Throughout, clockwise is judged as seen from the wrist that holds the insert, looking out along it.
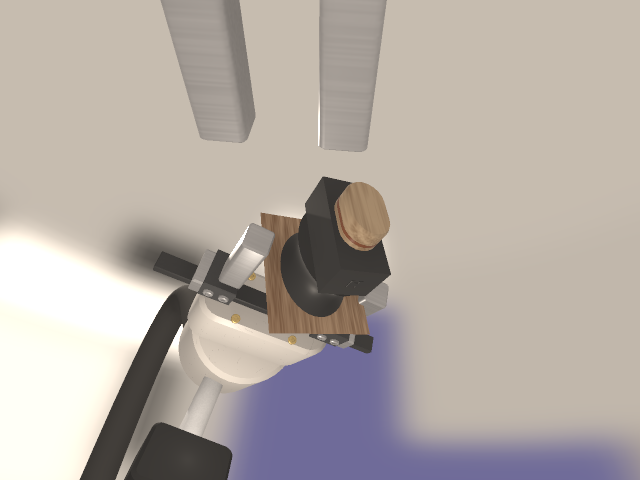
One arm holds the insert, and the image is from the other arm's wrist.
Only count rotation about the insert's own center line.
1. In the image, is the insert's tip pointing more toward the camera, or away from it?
Toward
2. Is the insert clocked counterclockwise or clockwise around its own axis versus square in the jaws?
Clockwise
